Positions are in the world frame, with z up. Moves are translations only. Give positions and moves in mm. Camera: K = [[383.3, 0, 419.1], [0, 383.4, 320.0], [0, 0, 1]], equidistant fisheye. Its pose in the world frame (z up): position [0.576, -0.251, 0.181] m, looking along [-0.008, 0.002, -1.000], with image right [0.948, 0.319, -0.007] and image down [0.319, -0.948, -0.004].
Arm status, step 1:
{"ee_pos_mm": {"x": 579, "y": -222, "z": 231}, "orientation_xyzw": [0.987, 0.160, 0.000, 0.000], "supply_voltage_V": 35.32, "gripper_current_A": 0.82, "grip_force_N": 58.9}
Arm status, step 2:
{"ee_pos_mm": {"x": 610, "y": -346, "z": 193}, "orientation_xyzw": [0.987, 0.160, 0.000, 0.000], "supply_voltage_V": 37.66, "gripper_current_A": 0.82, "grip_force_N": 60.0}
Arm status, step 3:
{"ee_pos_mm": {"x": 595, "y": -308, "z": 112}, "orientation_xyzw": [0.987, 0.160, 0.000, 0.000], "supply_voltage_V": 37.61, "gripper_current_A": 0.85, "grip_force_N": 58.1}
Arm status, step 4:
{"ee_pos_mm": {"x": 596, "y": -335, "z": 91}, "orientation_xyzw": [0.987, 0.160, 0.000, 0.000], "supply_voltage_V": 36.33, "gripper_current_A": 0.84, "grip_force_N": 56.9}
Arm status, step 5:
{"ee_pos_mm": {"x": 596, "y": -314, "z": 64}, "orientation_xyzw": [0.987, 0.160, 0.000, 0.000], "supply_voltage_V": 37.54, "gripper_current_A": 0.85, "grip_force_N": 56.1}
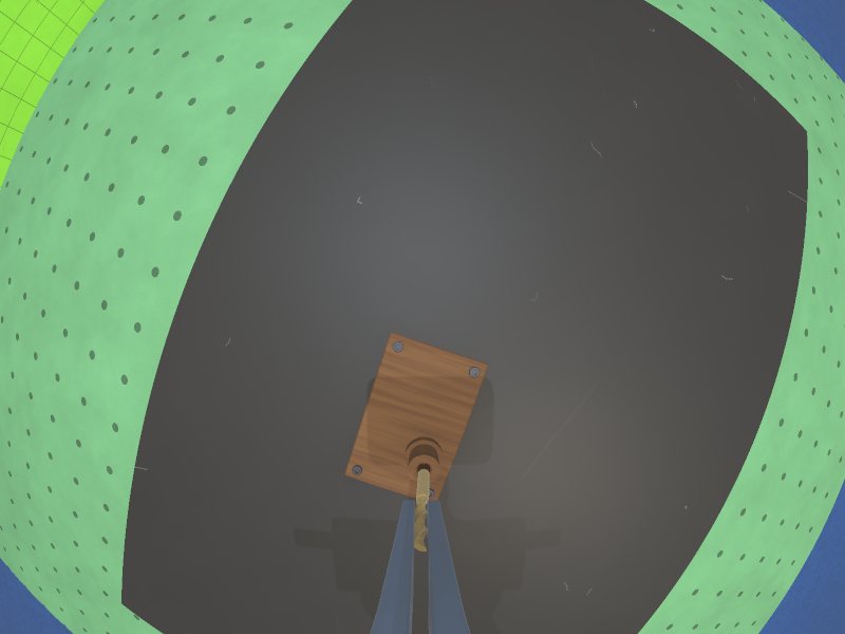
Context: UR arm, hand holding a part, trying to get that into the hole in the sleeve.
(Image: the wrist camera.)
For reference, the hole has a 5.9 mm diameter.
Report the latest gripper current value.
0.85 A
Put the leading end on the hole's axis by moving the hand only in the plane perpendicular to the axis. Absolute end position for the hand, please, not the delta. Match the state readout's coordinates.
{"x": 596, "y": -315, "z": 64}
